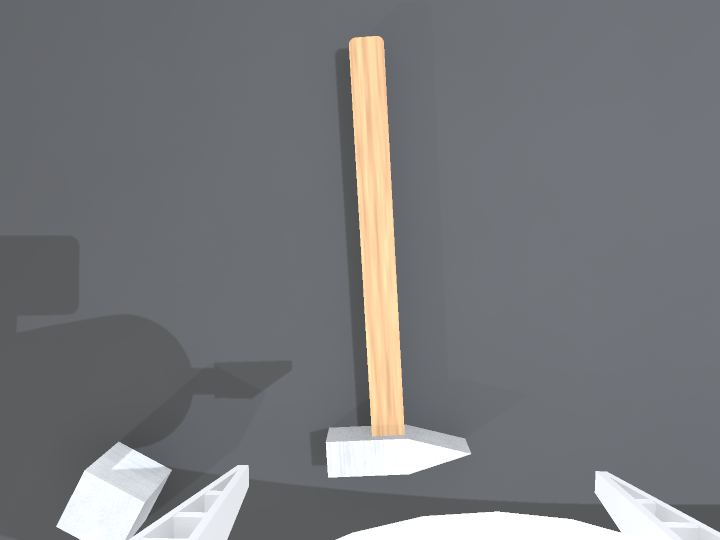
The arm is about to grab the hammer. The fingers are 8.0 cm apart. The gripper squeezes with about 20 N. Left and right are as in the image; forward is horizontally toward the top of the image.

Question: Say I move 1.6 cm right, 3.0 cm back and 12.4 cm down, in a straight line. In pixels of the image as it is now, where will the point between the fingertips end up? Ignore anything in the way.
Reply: (431, 410)

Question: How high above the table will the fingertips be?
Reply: 5.3 cm

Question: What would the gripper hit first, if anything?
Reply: Nothing

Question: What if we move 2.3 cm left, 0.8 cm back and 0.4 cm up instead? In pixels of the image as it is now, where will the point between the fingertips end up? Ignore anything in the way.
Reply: (321, 517)

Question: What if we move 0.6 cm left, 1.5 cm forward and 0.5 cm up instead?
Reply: (397, 422)

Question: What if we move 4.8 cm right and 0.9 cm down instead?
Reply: (613, 463)
